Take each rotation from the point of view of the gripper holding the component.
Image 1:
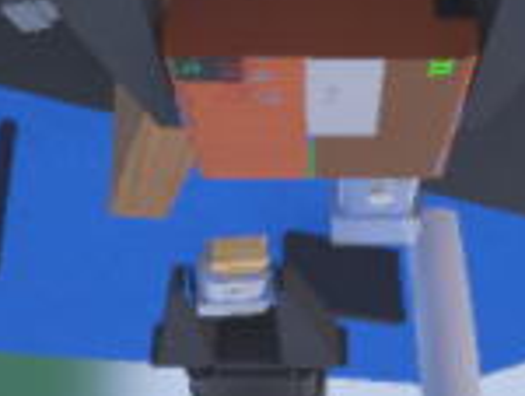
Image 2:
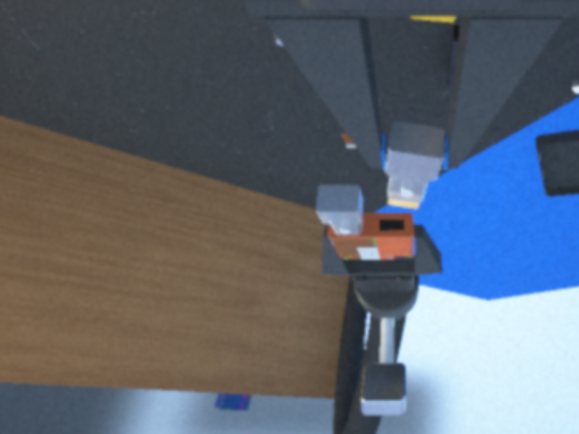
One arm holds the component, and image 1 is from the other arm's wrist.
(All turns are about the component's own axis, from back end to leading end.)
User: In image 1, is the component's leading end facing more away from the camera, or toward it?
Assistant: Toward
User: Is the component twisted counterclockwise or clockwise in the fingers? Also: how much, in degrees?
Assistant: Clockwise, 5.7°
